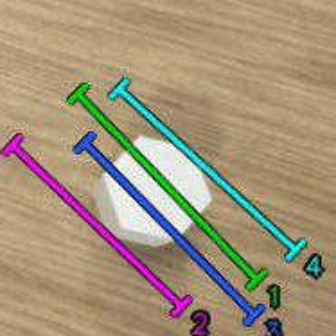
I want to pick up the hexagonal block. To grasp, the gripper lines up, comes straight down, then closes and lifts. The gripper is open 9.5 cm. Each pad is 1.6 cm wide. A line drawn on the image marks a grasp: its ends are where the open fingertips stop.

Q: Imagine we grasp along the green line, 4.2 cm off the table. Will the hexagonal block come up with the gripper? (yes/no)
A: no
